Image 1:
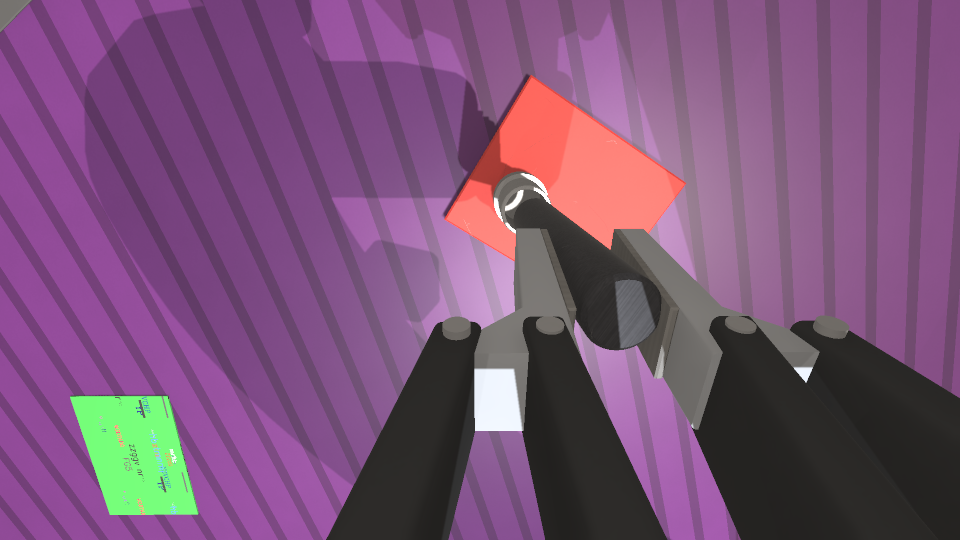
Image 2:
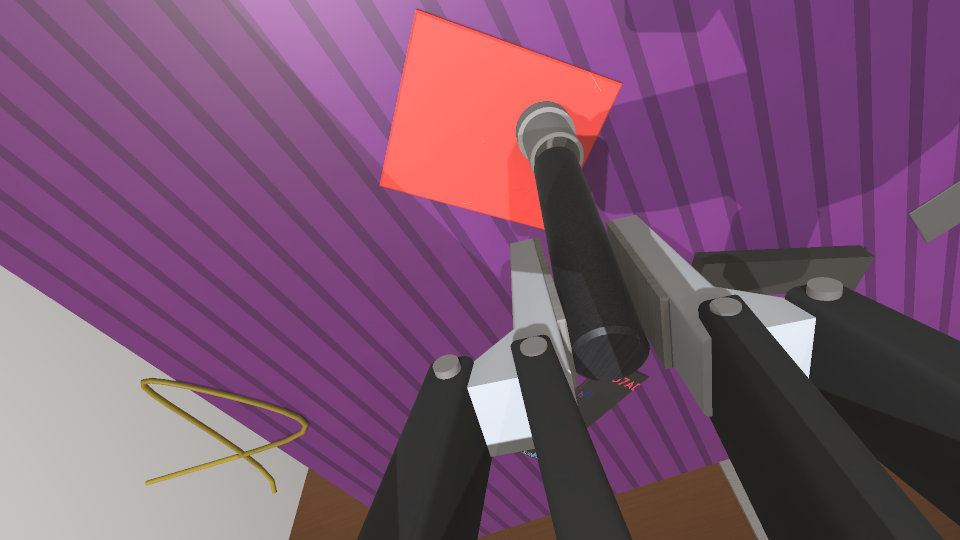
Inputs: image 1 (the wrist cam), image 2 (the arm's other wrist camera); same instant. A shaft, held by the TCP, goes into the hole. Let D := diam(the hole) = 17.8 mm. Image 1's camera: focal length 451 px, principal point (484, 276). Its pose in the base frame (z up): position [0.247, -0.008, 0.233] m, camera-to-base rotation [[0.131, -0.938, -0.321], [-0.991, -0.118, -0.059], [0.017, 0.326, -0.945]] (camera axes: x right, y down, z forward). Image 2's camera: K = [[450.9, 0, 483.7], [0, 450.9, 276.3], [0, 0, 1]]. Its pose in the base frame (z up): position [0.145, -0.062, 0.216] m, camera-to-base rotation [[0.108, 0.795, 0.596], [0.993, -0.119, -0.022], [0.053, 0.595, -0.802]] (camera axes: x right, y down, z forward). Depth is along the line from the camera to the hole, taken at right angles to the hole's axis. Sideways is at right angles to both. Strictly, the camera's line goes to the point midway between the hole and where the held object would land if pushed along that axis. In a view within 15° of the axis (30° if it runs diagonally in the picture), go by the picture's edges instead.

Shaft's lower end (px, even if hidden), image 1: (534, 219)
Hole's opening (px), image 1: (526, 211)
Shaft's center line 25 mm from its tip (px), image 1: (547, 233)
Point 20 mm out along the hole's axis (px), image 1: (532, 221)
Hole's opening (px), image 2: (557, 159)
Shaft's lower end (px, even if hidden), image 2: (556, 167)
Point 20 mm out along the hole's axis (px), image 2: (567, 181)
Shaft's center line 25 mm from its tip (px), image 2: (565, 199)
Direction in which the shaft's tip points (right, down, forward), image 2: [0.01, -0.61, 0.79]
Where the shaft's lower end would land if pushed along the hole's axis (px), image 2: (551, 157)
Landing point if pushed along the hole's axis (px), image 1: (531, 214)

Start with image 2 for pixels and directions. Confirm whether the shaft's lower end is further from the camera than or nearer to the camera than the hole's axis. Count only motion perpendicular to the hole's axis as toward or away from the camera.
Nearer

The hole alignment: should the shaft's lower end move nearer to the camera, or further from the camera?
Further

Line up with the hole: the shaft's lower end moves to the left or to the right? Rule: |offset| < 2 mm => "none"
none

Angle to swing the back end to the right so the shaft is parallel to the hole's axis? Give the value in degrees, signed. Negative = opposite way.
4

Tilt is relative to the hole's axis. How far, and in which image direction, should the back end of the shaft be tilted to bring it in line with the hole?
4° to the right
